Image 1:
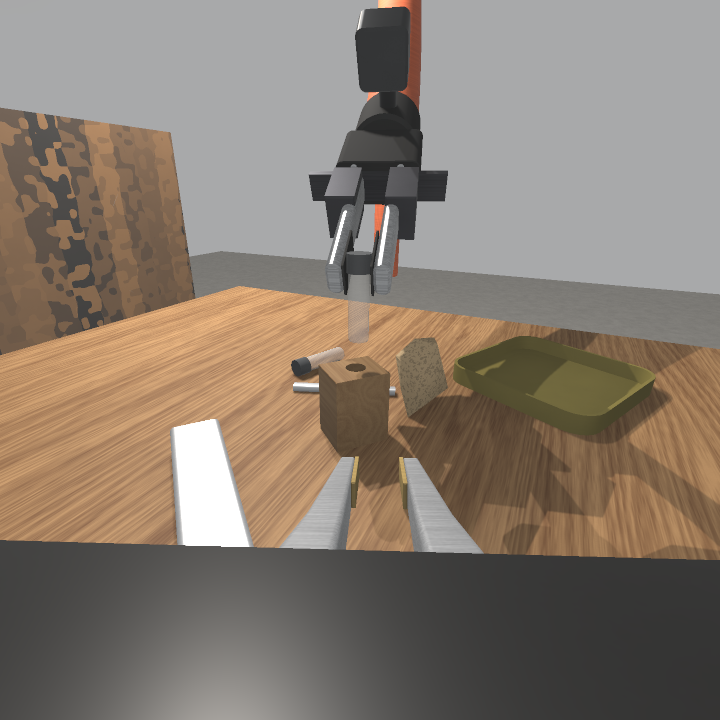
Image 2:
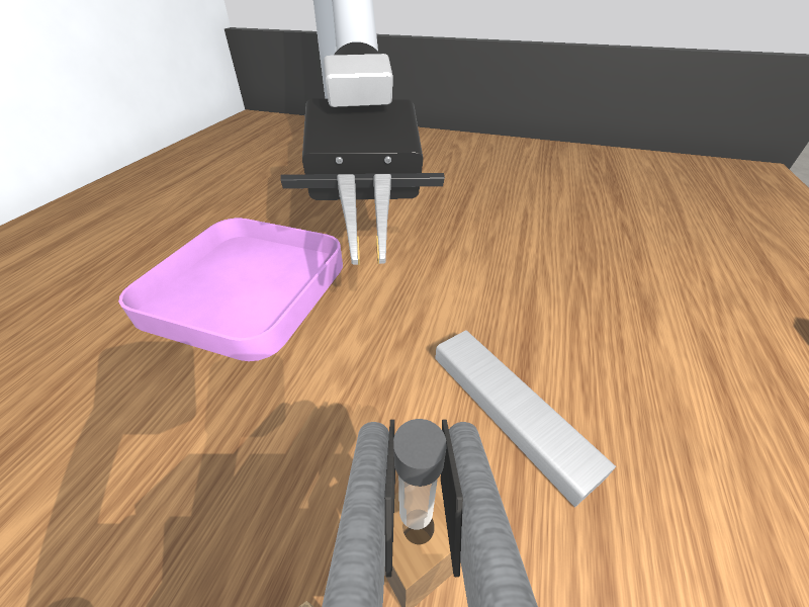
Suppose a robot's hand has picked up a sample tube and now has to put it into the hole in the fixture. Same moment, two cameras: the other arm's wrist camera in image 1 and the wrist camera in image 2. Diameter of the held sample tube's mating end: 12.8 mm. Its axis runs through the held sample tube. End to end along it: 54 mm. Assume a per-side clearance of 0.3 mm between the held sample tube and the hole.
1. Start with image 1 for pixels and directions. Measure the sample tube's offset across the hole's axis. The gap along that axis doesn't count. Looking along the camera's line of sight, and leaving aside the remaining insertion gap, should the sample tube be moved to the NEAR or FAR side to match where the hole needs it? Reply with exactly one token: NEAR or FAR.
NEAR
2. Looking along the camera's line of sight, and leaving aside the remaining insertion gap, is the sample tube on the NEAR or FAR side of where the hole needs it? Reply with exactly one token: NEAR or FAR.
FAR
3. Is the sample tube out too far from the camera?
Yes
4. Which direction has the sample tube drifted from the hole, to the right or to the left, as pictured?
It has drifted to the right.
